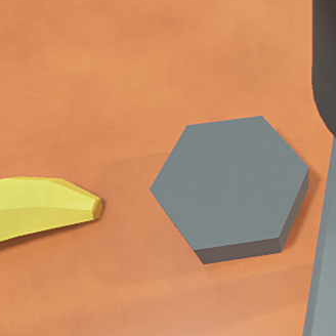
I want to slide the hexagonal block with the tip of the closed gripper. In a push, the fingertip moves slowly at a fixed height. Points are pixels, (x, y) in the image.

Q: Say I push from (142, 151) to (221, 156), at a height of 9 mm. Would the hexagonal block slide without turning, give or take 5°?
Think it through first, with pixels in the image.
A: In the image, it goes mostly right.
The center of mass is at (233, 188).
The push's line passes above the center of mass.
Pushing right, above the center of mass, turns it clockwise.
Answer: No
